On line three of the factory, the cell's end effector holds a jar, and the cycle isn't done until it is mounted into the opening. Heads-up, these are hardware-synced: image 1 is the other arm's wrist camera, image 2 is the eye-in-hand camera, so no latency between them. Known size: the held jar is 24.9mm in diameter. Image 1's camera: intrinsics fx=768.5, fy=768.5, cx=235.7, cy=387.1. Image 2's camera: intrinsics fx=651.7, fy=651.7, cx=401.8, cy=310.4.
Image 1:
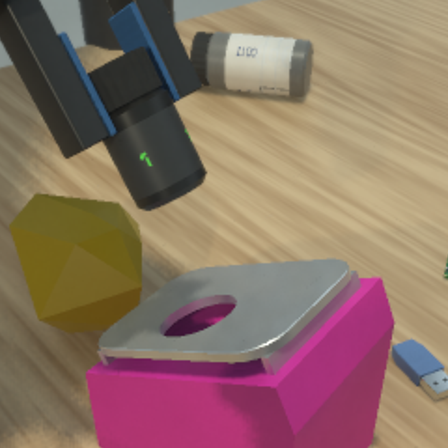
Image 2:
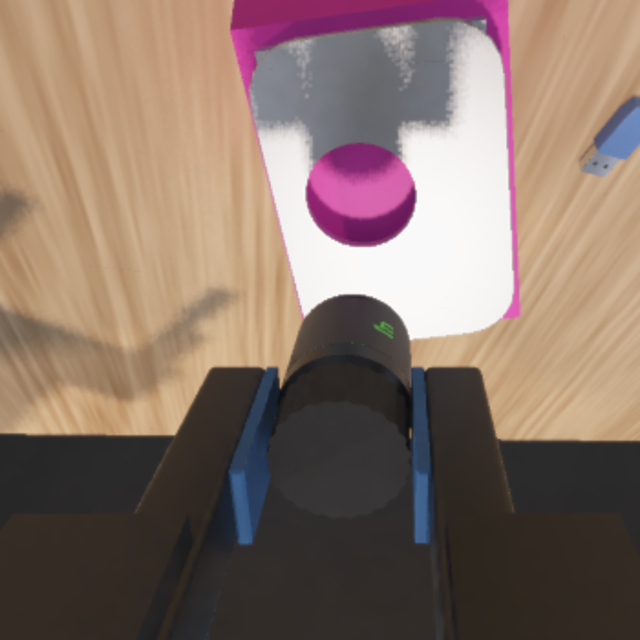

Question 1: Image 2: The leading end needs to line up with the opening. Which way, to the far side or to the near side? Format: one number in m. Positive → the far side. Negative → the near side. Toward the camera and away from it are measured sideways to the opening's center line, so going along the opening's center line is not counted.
-0.015
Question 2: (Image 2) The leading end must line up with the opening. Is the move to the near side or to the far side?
Near side
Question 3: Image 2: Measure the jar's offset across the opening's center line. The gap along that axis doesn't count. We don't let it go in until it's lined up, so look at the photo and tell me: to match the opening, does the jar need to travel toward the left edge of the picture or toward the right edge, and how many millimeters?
Toward the left edge, 2 mm
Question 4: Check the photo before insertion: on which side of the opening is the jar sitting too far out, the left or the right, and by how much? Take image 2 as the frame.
The right, 2 mm
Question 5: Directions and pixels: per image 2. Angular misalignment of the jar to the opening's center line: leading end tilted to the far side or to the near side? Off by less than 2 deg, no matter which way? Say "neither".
Far side
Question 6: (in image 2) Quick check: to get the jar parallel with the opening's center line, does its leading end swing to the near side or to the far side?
Near side
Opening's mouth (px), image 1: x=197, y=315
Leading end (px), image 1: x=174, y=195
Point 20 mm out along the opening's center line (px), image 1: x=176, y=266
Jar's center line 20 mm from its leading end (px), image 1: x=145, y=137
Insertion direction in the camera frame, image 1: [0.35, 0.82, 0.45]
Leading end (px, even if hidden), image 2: x=354, y=340
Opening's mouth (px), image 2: x=361, y=197
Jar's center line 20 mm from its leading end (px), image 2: x=348, y=387
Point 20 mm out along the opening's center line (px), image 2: x=357, y=229
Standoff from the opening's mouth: 0.046 m
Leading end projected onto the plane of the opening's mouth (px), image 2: x=362, y=248
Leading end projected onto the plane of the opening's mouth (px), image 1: x=225, y=318
